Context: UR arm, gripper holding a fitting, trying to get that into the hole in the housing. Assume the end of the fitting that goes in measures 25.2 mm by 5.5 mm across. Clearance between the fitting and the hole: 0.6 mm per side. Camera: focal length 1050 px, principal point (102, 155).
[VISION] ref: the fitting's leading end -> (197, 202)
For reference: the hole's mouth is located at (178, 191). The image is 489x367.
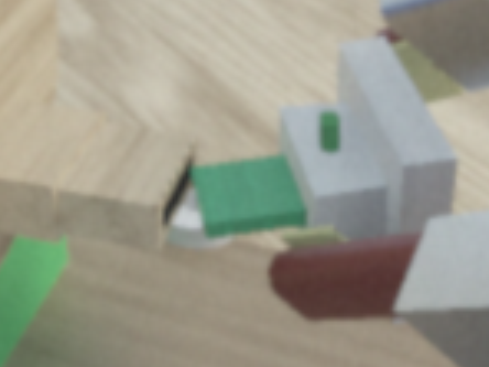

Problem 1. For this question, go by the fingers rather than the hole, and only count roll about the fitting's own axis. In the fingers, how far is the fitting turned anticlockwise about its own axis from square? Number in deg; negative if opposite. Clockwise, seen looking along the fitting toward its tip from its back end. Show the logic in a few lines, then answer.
Across its tip, its midline runs from (196, 194) to (197, 209)
Square in the fingers, that would run from (197, 197) to (197, 206)
So it's rolled about 23° clockwise
Answer: -23
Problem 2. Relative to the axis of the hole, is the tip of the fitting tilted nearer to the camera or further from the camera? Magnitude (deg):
19° nearer
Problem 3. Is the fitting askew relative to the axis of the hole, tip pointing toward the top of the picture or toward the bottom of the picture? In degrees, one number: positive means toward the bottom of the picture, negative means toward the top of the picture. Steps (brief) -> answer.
Tip at (197, 202)
50 mm back along its center line: (381, 176)
If it were straight, that would be at (387, 234)
The difference has a component of 56.9 px toward the top of the picture
At about 3.83 px/mm, that's 56.9 / 3.83 = 14.9 mm
Its back end leans asin(14.9 / 50) = 17° that way, so its tip points toward the bottom of the picture
Answer: +17
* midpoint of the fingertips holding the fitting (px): (351, 166)
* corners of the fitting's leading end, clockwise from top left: (190, 168), (203, 222), (204, 238), (191, 183)
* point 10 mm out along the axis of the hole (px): (214, 197)
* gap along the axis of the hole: 5.3 mm
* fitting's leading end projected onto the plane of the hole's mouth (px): (178, 199)
